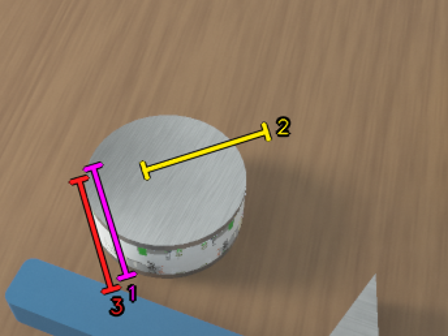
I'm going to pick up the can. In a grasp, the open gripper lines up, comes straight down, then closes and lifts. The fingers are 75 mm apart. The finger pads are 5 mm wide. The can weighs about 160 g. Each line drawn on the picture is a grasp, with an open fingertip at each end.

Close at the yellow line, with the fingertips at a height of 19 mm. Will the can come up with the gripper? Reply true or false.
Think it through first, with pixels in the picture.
Open fingertips: [144, 170] and [266, 131]
Way in: a finger hits the can at [143, 156].
Answer: false
